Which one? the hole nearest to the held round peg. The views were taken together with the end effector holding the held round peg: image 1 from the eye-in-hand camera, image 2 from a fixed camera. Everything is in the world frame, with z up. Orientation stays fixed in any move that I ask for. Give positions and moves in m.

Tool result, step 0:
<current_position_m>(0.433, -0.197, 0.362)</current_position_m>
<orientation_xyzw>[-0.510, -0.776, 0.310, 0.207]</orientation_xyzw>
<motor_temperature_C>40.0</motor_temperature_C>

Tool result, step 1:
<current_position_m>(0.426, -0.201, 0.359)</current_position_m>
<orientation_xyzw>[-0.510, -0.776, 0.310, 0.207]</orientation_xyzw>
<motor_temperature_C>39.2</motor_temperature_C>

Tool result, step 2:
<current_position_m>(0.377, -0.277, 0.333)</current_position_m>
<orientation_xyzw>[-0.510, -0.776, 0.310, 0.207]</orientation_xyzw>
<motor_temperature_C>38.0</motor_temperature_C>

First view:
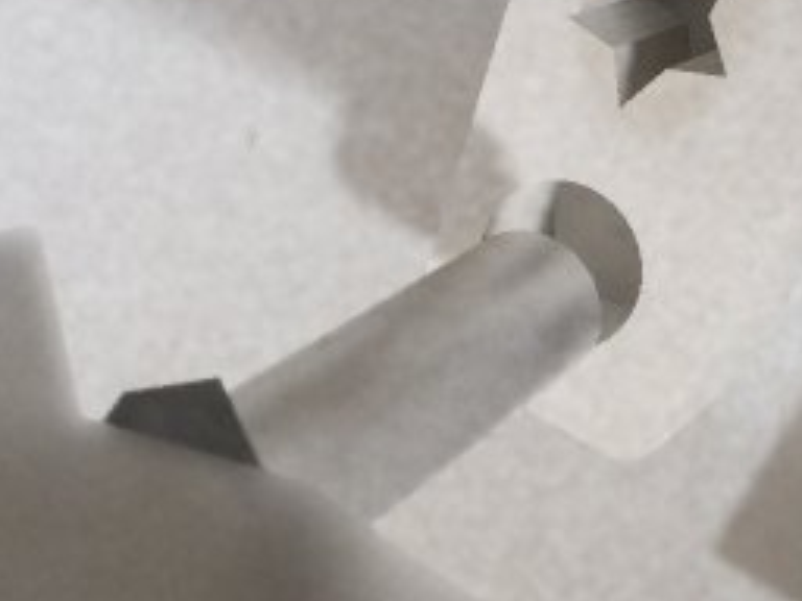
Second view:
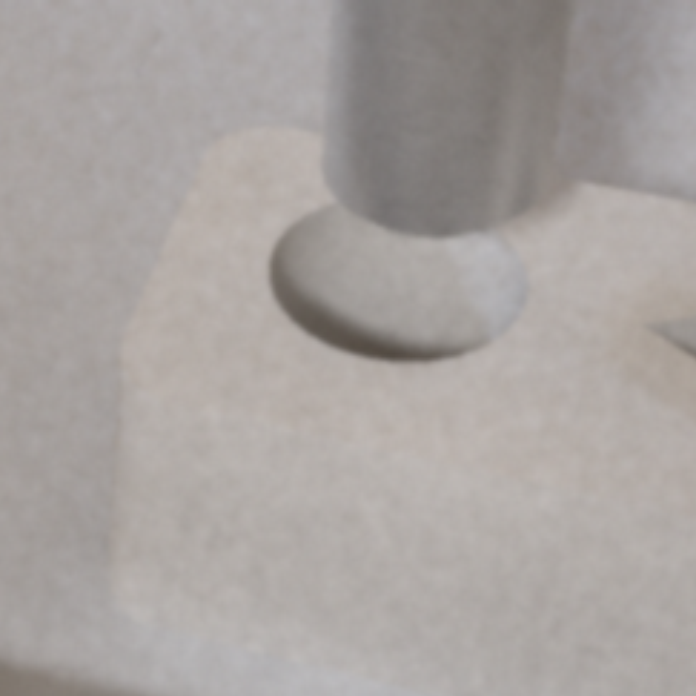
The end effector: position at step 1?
(0.426, -0.201, 0.359)
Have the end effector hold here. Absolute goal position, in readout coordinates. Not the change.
(0.377, -0.277, 0.333)
